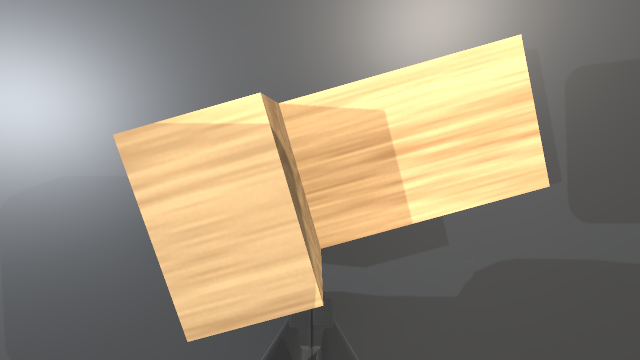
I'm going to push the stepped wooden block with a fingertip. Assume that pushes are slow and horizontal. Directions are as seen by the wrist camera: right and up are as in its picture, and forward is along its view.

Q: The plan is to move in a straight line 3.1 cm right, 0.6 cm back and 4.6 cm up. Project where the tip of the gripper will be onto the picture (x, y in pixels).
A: (419, 169)

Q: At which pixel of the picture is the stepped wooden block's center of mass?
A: (323, 172)

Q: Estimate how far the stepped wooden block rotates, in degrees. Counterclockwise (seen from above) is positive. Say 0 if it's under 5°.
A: 18

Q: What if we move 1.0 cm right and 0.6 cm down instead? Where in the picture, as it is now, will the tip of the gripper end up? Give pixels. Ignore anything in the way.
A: (344, 342)
